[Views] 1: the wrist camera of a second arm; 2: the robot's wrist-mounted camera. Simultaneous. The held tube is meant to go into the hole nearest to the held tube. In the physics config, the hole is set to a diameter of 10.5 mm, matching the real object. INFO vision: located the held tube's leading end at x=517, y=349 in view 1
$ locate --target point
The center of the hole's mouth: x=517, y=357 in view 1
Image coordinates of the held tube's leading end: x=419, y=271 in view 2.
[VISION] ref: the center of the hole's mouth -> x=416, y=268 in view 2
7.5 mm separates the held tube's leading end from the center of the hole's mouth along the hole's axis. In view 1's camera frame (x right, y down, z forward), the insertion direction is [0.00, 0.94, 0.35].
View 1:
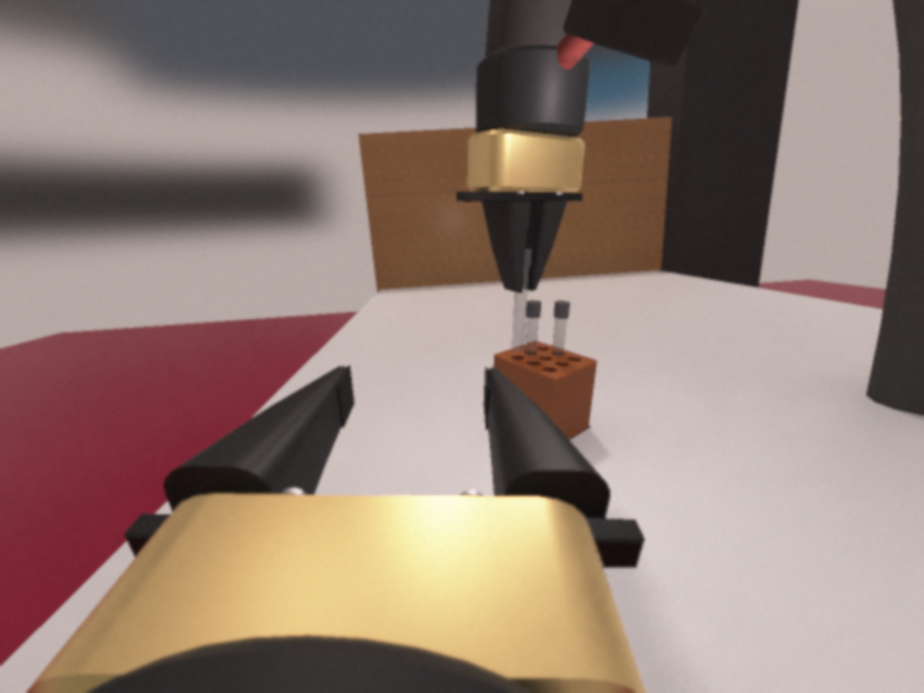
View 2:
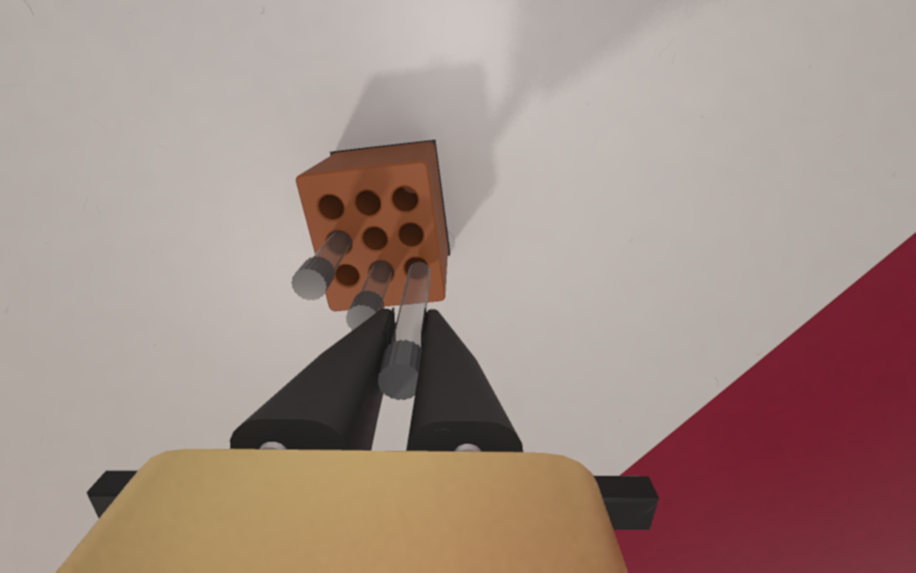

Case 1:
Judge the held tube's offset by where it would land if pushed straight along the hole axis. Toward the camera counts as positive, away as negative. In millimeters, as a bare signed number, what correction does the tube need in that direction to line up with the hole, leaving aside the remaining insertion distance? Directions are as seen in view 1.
-3
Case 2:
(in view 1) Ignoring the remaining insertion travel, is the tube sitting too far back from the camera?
No.
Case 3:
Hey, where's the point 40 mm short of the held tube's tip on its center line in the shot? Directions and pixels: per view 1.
x=520, y=298
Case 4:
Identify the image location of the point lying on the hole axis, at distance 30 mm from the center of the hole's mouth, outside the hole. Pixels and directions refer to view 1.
x=519, y=320
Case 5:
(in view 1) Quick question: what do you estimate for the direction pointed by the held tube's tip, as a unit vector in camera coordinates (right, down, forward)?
[0.00, 0.93, 0.36]
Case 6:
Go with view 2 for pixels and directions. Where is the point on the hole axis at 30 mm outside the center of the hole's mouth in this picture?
x=409, y=300
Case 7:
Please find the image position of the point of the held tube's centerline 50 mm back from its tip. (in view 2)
x=408, y=332
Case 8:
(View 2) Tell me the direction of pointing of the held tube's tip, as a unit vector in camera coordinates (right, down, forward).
[-0.01, -0.41, 0.91]
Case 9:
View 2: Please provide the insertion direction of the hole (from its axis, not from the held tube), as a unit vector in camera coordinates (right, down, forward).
[0.00, -0.43, 0.90]
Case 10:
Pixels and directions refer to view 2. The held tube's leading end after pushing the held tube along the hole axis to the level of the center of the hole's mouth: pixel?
x=421, y=265
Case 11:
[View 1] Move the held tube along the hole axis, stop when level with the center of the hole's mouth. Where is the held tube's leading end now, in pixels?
x=517, y=358
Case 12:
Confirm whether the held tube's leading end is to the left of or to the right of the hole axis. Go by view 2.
right
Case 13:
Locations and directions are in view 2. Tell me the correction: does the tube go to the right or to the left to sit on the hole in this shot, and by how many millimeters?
To the left, 2 millimeters
